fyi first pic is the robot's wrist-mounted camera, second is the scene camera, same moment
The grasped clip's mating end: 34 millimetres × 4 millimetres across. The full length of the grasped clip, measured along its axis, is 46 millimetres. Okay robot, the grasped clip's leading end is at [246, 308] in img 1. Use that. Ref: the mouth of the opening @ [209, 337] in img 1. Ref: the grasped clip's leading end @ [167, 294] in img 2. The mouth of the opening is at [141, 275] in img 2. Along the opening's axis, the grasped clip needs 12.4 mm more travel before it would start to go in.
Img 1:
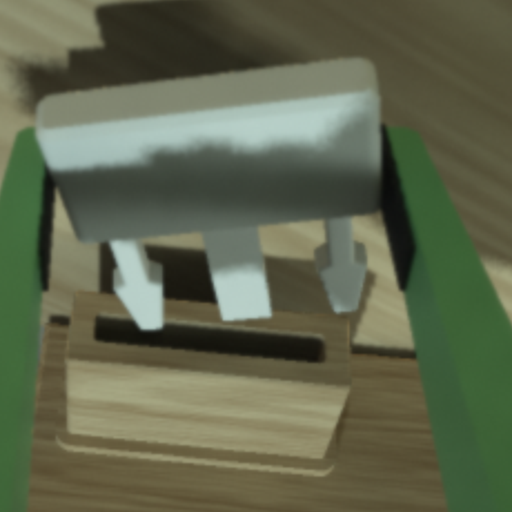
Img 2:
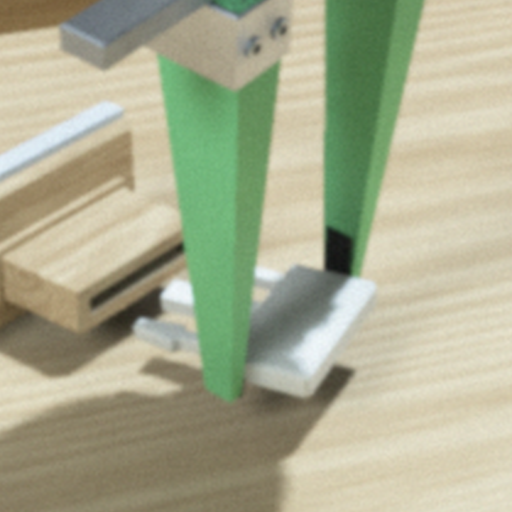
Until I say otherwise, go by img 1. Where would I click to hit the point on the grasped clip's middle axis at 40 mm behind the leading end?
[208, 129]

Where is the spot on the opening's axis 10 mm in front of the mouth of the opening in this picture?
[215, 303]

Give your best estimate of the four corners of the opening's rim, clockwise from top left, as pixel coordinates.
[95, 312], [325, 334], [326, 364], [92, 341]

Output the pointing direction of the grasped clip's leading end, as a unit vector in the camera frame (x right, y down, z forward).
[0.18, 0.64, 0.75]

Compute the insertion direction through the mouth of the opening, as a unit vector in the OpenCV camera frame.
[-0.03, 0.65, 0.76]

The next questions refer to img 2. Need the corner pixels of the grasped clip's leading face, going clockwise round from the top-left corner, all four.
[198, 251], [199, 265], [135, 339], [133, 325]

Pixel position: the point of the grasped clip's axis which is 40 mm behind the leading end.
[320, 333]

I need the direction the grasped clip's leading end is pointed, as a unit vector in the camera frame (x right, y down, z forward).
[-0.92, -0.20, 0.34]

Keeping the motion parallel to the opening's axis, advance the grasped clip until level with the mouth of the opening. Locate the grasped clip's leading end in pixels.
[128, 277]

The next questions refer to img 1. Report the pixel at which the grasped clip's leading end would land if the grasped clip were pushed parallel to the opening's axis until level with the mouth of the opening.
[237, 350]

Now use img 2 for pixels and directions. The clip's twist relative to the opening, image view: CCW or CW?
CCW

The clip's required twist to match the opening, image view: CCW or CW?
CW

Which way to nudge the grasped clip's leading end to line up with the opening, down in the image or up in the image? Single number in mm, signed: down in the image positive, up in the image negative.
-1.6

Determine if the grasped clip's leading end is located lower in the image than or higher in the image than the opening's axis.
Lower

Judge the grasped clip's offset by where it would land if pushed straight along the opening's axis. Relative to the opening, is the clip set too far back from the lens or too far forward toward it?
Too far forward toward the lens, 4.3 mm.

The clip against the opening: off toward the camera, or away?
toward the camera

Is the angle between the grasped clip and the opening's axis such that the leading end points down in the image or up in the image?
Down

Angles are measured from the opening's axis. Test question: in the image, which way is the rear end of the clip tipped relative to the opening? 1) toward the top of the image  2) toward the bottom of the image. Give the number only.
1

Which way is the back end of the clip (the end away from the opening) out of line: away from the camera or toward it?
Away from the camera

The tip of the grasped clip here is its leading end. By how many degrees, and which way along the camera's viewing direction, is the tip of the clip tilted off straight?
9° toward the camera

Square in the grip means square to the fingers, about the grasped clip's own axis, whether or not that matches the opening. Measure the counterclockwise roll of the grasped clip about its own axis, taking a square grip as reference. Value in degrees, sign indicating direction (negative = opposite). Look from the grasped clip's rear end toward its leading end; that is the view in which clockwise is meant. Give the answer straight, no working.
0

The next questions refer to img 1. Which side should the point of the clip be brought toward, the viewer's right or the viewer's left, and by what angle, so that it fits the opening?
The viewer's left, 12°

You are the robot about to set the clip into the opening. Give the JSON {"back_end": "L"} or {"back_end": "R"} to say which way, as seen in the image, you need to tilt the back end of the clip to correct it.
{"back_end": "R"}
